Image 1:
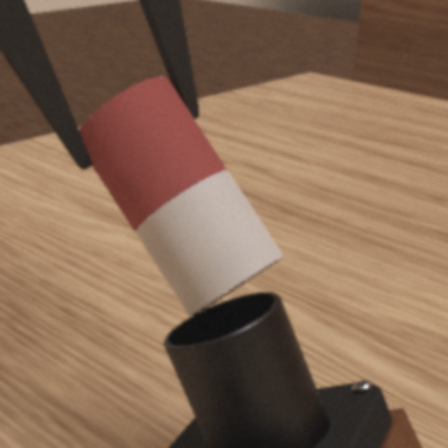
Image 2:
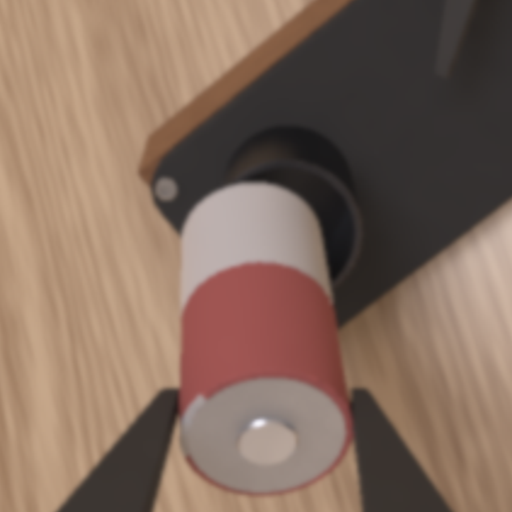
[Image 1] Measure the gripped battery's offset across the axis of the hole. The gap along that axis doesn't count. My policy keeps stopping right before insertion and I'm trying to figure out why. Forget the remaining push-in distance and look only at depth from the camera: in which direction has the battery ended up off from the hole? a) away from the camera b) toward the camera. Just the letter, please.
a
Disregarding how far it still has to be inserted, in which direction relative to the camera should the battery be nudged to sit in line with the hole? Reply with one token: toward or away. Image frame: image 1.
toward
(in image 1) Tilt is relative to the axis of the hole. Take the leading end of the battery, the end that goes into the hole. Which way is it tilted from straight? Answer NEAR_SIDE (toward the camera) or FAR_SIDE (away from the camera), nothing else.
NEAR_SIDE
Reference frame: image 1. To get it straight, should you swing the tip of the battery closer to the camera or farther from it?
farther
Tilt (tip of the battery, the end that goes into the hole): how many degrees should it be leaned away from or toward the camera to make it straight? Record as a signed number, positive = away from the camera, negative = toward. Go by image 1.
15°
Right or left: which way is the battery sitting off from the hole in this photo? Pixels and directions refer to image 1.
right
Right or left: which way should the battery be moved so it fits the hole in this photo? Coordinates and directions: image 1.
left
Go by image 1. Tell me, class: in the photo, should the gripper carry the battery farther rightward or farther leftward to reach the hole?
It should carry it farther leftward.
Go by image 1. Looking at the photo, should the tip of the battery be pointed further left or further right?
It should be pointed further left.
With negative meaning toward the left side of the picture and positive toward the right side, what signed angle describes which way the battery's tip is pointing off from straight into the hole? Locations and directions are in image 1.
+10°
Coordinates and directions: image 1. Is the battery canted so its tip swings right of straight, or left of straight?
Right
